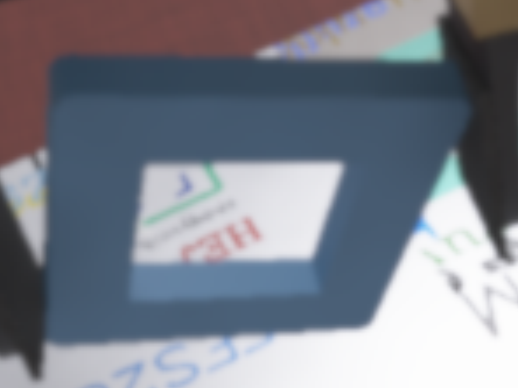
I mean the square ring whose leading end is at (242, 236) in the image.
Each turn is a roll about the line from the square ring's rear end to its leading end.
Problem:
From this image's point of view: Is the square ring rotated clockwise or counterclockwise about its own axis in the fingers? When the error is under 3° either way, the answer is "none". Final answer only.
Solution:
clockwise
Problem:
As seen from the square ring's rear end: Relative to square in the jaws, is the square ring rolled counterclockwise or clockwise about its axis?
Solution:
counterclockwise
